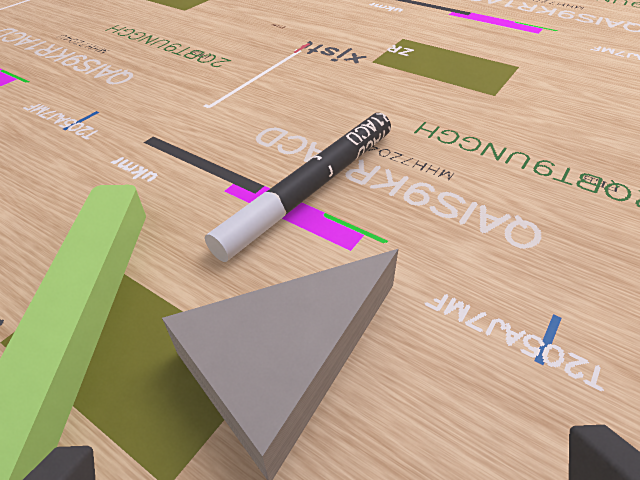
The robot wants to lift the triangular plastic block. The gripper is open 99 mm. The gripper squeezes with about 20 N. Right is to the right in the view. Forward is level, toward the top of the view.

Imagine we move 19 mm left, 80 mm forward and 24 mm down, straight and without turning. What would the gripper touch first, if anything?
Nothing

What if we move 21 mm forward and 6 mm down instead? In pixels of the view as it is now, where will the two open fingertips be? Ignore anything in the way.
[133, 401] and [528, 385]

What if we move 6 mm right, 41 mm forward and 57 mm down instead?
[209, 412] and [486, 401]
